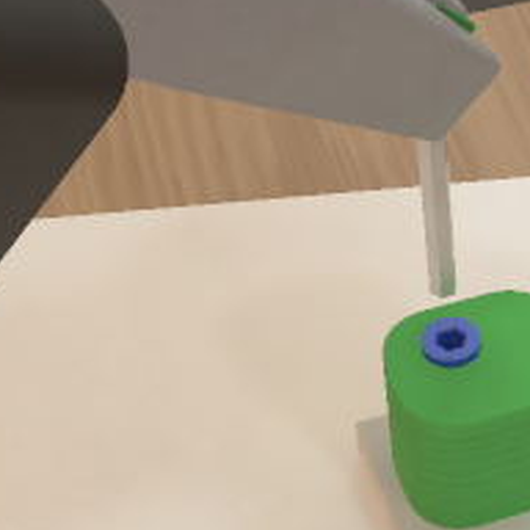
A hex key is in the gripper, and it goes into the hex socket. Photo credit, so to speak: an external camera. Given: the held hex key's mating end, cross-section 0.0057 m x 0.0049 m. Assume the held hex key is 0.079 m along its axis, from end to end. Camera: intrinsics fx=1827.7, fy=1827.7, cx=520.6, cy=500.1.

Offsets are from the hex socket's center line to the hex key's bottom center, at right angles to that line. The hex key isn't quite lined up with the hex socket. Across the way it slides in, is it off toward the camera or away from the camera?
away
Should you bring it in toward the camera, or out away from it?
In toward the camera
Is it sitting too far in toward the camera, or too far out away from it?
Too far out away from it
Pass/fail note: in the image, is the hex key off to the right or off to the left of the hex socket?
Off to the left
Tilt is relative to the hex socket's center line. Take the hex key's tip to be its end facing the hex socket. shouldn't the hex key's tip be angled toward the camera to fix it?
no
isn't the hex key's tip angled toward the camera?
yes
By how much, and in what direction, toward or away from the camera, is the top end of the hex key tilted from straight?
2° away from the camera
